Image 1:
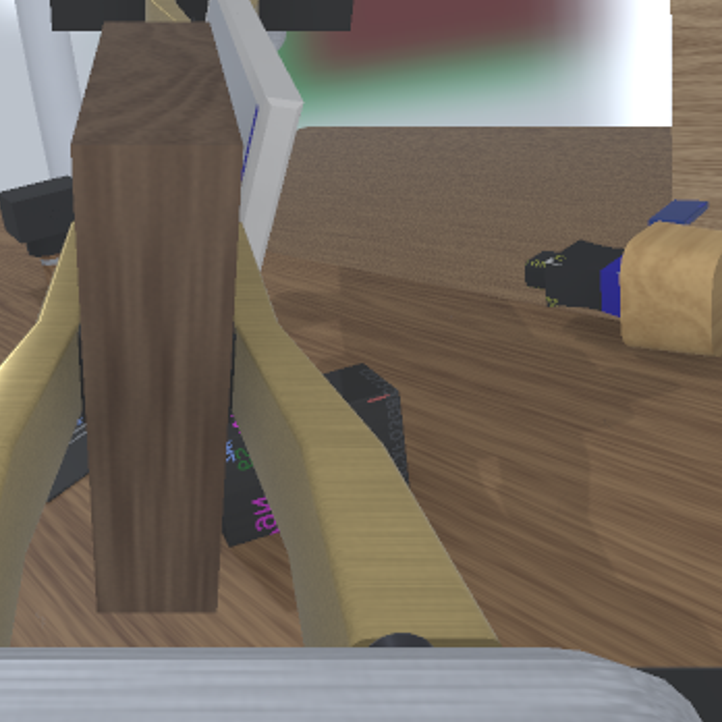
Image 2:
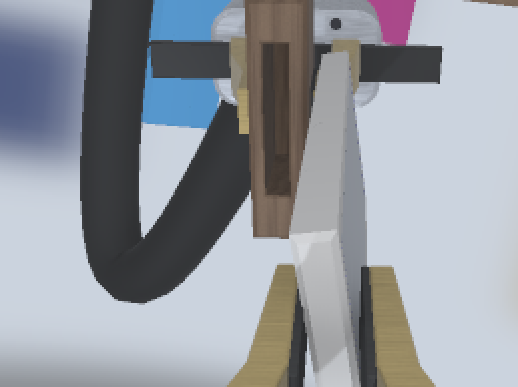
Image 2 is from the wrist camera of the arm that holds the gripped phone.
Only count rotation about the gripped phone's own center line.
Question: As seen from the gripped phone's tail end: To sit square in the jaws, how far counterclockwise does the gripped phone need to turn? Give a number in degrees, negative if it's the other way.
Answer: -8
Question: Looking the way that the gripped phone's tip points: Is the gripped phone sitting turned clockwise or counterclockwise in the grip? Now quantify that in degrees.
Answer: counterclockwise, 8°
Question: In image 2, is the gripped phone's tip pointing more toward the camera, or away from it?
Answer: away
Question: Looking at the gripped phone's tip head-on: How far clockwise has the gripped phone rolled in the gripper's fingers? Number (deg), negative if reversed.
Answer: 8
